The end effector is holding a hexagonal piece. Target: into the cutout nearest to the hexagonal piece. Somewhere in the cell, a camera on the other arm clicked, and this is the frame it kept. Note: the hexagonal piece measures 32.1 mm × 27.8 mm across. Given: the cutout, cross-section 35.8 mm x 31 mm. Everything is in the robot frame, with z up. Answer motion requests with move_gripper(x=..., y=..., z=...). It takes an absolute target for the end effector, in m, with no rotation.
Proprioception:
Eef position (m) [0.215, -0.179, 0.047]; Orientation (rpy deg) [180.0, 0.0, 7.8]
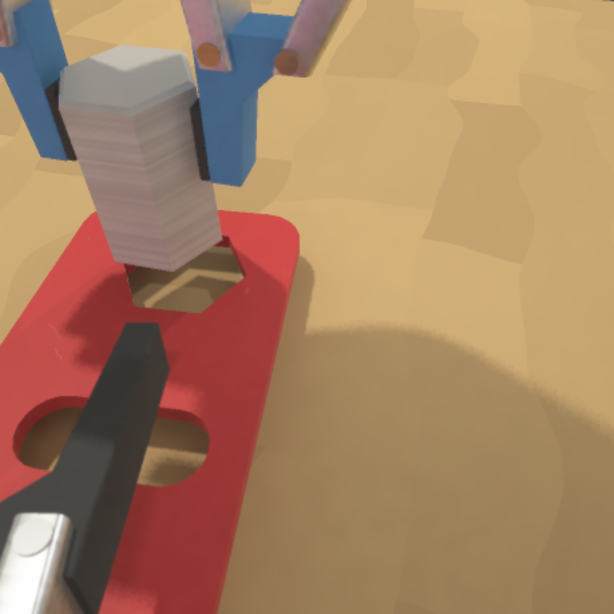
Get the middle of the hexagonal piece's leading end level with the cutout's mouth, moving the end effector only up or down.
move_gripper(x=0.215, y=-0.179, z=0.036)
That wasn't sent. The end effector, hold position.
move_gripper(x=0.215, y=-0.179, z=0.047)
